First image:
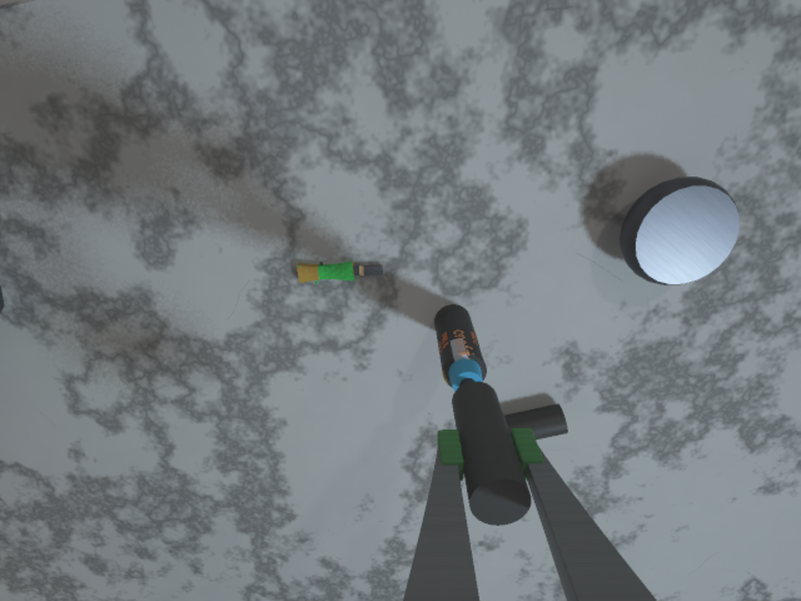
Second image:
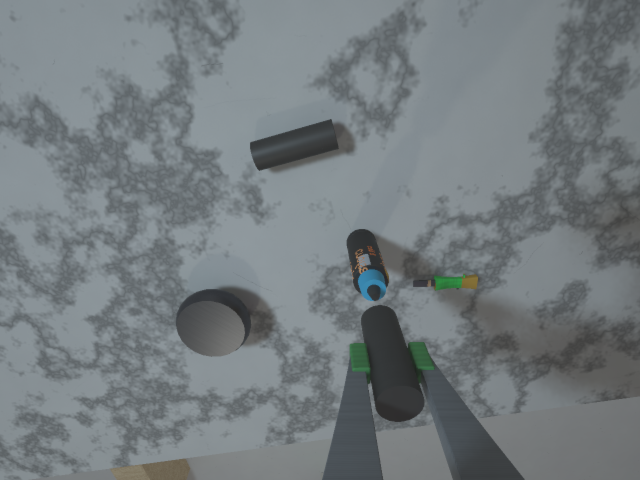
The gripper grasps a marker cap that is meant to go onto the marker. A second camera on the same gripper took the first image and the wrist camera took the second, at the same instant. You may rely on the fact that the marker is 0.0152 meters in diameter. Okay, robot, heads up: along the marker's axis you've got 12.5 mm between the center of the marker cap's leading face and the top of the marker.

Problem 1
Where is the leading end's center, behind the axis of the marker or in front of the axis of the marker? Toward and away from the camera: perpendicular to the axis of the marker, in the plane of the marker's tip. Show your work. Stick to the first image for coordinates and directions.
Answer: The first image: leading end at (474, 400), marker at (470, 394)
The second image: leading end at (378, 320), marker at (375, 297)
Let g be the gap along the axis, d the offset away from the first image's camera, and s the offset to the right in the first image
s ≈ 1.2 mm
In the first image it looks 2.8 mm out along the axis: 0.58 g + 0.81 d = 2.8
In the second image it looks 11.4 mm out along the axis: 0.54 g - 0.84 d - 0.01 s = 11.4
Solving: g = 12.5 mm, d = -5.5 mm
So: in front

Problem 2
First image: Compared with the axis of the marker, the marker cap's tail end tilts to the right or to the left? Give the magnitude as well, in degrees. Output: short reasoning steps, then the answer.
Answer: Leading end at (474, 400)
50 mm back along its center line: (498, 497)
If it were straight, that would be at (499, 498)
The difference has a component of 0.0 px to the right
At about 3.33 px/mm, that's 0.0 / 3.33 = 0.0 mm
Its tail end leans asin(0.0 / 50) = 0° that way
So: 0 deg

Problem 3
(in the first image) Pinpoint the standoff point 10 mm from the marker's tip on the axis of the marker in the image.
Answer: (473, 408)

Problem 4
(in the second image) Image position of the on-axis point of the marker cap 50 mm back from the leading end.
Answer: (398, 399)

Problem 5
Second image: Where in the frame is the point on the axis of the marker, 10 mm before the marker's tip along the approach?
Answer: (378, 307)

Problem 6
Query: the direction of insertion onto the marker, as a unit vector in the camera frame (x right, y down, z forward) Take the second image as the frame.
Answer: [0.00, -0.39, 0.92]

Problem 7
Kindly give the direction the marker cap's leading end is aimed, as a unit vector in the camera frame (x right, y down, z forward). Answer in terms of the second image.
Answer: [0.00, -0.40, 0.92]

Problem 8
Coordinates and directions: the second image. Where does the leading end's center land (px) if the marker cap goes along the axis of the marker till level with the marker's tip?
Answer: (375, 306)

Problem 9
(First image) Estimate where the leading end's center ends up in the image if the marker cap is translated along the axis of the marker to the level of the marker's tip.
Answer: (470, 383)
